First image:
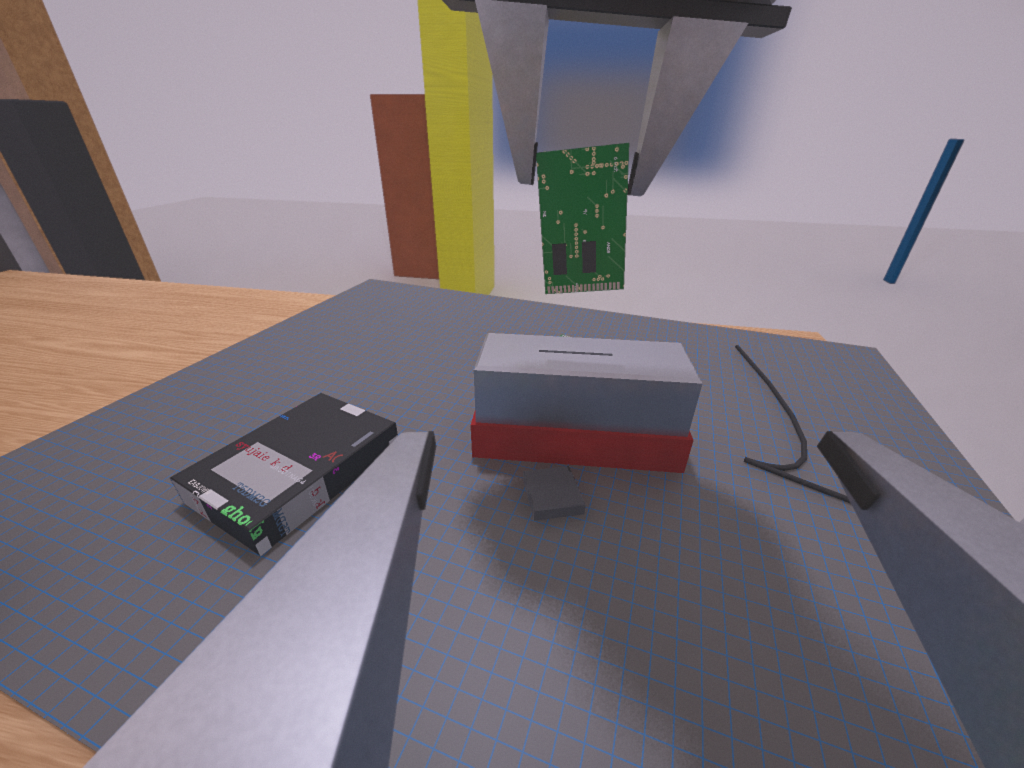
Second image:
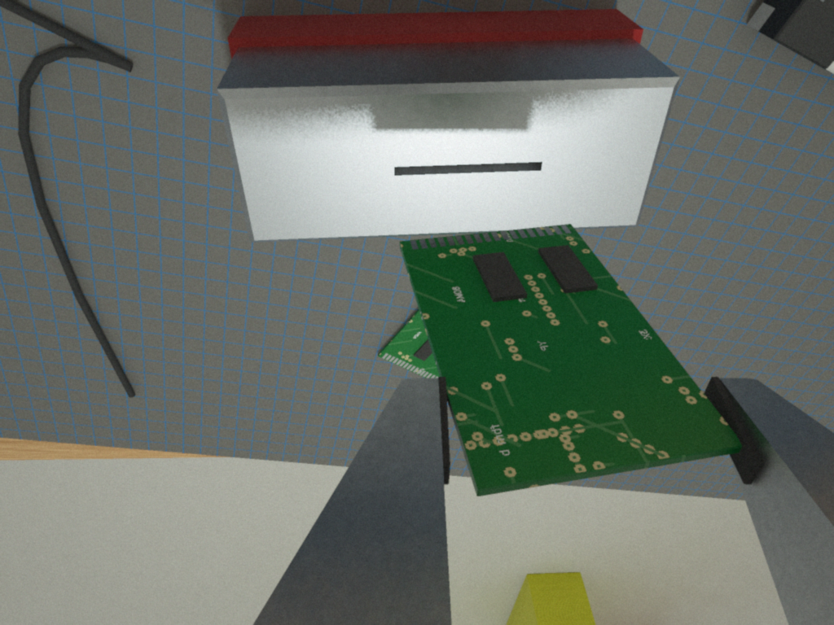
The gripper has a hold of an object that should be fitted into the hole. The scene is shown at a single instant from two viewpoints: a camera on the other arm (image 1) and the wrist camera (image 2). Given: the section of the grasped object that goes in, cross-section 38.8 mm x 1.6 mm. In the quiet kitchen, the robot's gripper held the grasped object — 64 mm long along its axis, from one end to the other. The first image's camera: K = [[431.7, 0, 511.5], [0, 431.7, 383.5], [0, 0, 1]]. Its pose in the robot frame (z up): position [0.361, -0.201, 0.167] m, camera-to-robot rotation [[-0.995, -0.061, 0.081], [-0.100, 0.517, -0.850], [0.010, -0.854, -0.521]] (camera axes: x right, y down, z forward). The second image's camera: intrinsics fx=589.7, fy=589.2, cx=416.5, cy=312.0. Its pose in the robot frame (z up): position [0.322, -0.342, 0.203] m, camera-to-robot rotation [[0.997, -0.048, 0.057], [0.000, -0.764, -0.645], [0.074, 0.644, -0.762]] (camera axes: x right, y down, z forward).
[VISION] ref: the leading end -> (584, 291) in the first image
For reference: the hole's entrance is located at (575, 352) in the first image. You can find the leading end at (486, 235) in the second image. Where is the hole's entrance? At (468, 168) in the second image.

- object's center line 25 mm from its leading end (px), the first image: (583, 240)
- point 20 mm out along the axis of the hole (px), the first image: (578, 318)
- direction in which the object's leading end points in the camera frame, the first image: [0.10, 0.84, 0.53]
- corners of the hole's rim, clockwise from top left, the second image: (394, 166), (542, 161), (541, 170), (394, 175)
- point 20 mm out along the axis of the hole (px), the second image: (480, 206)
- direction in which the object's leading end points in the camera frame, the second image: [-0.19, -0.61, 0.77]
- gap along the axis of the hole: 35 mm
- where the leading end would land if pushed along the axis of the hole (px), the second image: (464, 162)
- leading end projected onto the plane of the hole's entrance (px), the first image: (577, 354)
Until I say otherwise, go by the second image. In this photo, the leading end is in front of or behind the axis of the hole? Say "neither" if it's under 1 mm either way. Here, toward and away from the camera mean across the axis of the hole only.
in front
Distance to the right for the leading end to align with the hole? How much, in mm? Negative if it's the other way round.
1
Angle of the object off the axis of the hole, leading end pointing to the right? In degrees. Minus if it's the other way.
-7
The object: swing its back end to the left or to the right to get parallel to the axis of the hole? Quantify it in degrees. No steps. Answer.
7° left
